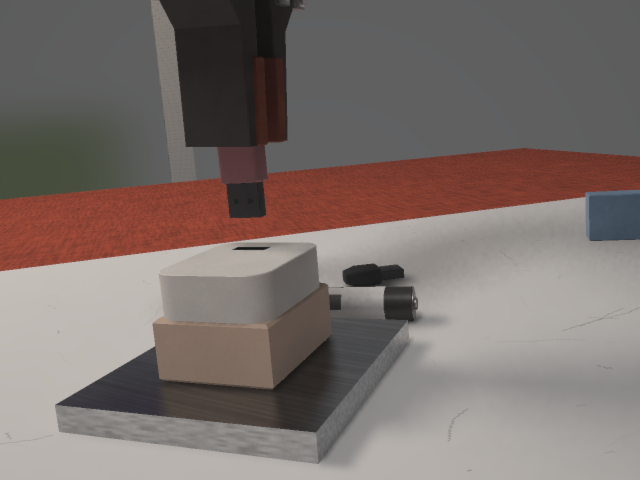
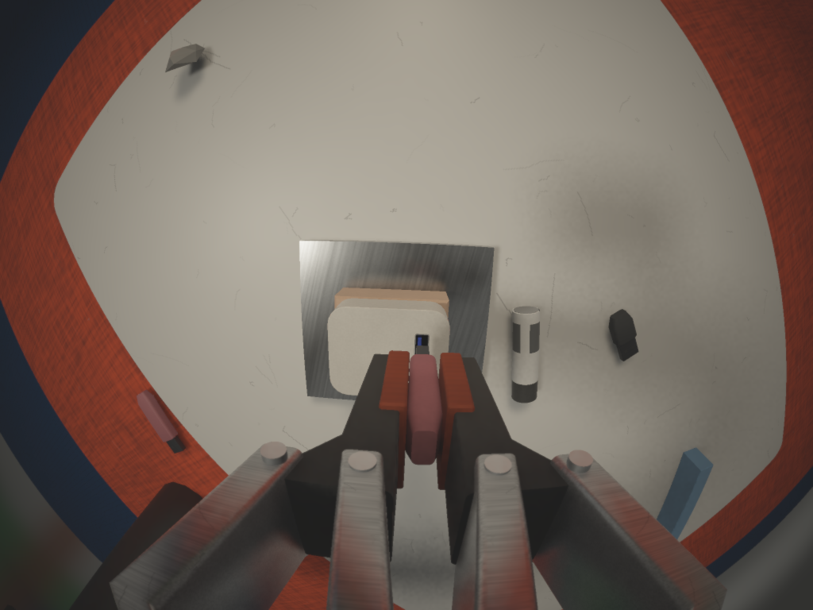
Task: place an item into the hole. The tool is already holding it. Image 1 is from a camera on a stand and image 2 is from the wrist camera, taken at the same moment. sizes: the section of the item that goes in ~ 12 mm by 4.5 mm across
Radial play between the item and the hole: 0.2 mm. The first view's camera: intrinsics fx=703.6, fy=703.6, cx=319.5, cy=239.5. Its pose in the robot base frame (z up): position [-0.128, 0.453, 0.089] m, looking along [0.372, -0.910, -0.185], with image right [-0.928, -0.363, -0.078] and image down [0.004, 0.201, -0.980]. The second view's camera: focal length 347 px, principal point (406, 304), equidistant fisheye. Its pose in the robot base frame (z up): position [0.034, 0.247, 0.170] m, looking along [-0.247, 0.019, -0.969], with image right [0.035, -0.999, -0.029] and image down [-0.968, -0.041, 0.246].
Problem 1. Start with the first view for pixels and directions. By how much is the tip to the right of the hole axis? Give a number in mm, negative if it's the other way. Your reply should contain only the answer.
0.0

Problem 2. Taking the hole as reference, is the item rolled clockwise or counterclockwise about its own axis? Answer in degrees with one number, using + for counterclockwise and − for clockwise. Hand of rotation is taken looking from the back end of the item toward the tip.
0.0

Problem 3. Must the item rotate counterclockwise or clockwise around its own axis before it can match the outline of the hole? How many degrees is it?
0.0 degrees

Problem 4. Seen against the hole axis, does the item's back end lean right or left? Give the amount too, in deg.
Left, 0.2 degrees

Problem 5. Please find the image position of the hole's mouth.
(251, 248)

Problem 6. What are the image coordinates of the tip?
(248, 216)

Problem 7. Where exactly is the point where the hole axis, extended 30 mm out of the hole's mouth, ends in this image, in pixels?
(242, 161)

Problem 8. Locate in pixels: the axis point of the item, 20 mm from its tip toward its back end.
(242, 158)

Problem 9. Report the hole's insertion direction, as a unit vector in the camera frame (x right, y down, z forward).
[0.08, 0.98, 0.18]

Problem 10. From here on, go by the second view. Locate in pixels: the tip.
(421, 360)

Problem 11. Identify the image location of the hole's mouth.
(421, 349)

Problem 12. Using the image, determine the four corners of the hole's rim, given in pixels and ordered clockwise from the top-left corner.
(415, 334), (428, 335), (426, 364), (414, 364)

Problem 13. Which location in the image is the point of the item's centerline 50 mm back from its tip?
(423, 444)

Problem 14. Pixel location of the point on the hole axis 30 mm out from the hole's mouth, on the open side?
(422, 385)

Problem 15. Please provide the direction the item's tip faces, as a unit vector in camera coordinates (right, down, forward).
[0.03, -0.24, 0.97]

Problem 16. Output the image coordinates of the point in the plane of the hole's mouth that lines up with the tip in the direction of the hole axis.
(421, 349)

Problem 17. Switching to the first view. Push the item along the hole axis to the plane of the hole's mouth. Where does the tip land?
(251, 248)
